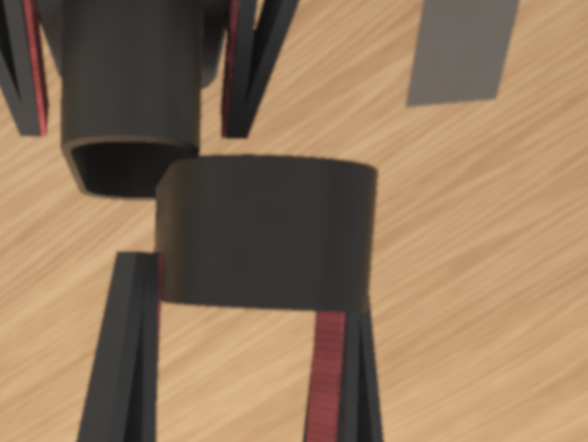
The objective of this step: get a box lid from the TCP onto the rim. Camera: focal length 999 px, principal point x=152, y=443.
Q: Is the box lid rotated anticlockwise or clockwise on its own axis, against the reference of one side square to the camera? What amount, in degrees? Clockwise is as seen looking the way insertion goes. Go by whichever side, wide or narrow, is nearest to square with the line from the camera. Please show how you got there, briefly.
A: Across its leading end, its midline runs from x=163, y=174 to x=342, y=183
Square to the camera, that would run from x=163, y=175 to x=345, y=182
So it's rolled about 8° clockwise
Final answer: 8° clockwise
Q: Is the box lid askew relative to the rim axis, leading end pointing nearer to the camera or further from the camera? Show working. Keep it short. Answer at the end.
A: Leading end at x=253, y=179
10 mm back along its center line: x=248, y=261
If it were straight, that would be at x=251, y=261
The difference has a component of 0.8 px further from the camera
At about 0.96 px/mm, that's 0.8 / 0.96 = 0.8 mm
Its rear end leans asin(0.8 / 10) = 5° that way, so its leading end points nearer to the camera
Final answer: Nearer
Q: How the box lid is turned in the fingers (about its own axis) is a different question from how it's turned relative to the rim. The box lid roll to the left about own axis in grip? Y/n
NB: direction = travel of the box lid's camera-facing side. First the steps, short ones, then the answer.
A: Across its leading end, its midline runs from x=163, y=174 to x=342, y=183
Square in the fingers, that would run from x=173, y=171 to x=327, y=186
So it's rolled about 23° to the left
Final answer: Yes
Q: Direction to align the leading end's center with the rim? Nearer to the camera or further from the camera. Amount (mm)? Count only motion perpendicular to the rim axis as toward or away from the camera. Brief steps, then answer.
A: Leading end at x=253, y=179, rim at x=133, y=173
Gap along the axis ≈ 2.4 mm
Pushed straight on, it lands at x=253, y=159
Its miss has a component of 15.1 px nearer to the camera
Scale that way ≈ 1.54 px/mm
Offset = 15.1 / 1.54 = 9.8 mm
Final answer: 9.8 mm further
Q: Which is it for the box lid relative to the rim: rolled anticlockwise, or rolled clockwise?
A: Clockwise
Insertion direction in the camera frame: [0.01, -1.00, -0.08]
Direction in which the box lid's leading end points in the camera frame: [0.04, -0.99, -0.16]
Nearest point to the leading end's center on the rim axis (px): x=133, y=191
